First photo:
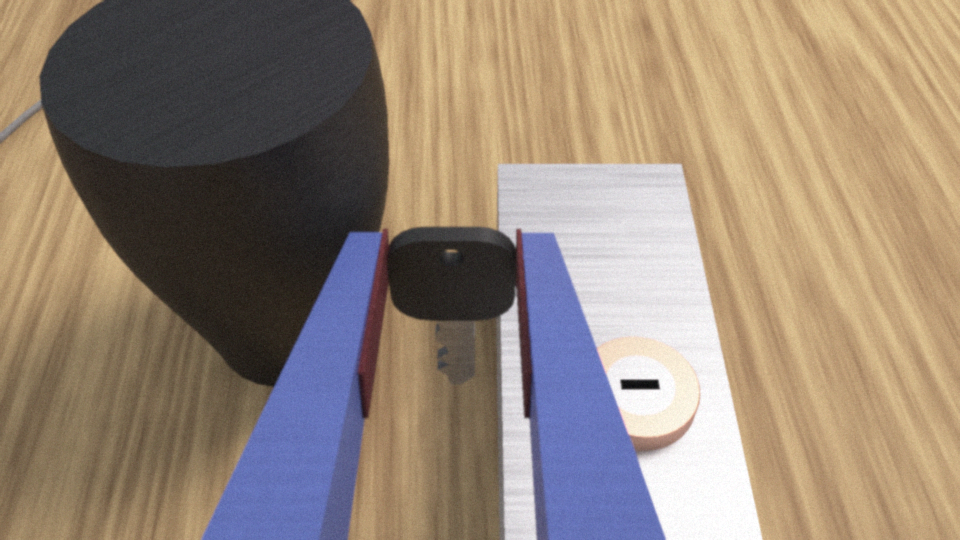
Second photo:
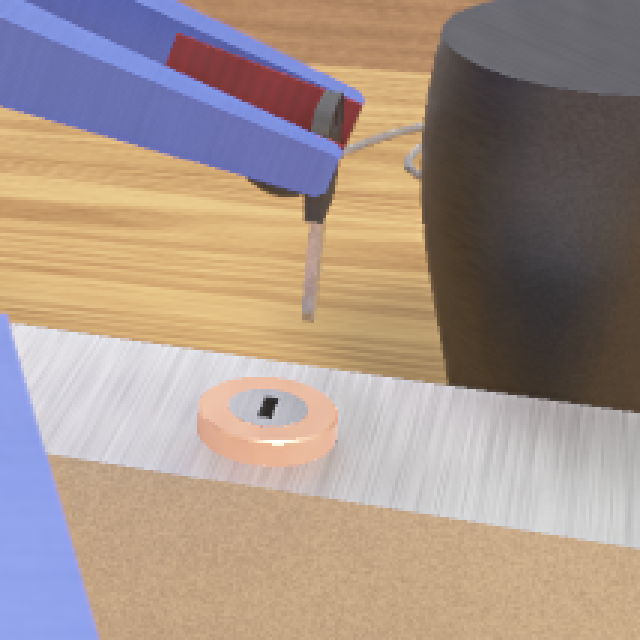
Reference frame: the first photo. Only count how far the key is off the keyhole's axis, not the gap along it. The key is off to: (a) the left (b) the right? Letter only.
a
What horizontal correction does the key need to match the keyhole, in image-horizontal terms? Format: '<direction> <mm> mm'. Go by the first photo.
right 34.3 mm
